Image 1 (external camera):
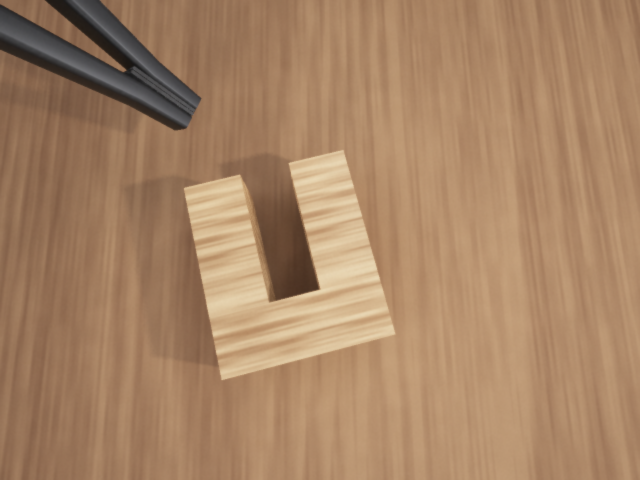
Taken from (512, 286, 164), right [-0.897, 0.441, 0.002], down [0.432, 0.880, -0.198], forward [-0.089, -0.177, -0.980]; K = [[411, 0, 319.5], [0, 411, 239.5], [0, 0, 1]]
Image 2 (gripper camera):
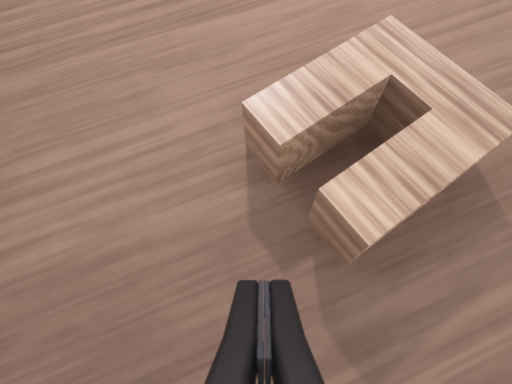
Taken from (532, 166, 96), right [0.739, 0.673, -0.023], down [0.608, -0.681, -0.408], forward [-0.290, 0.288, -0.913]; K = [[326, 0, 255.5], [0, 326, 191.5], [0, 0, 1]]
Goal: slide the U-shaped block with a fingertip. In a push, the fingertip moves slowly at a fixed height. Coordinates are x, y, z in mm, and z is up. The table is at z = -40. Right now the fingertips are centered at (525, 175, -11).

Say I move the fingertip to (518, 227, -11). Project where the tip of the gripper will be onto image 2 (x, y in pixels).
(346, 174)

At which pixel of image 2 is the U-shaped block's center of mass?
(374, 131)

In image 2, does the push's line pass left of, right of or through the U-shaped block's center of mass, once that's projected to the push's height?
Through it

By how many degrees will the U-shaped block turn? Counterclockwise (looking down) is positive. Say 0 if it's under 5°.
0

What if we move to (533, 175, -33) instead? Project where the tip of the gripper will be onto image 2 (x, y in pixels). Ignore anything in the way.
(281, 321)

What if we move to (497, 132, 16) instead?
(47, 348)
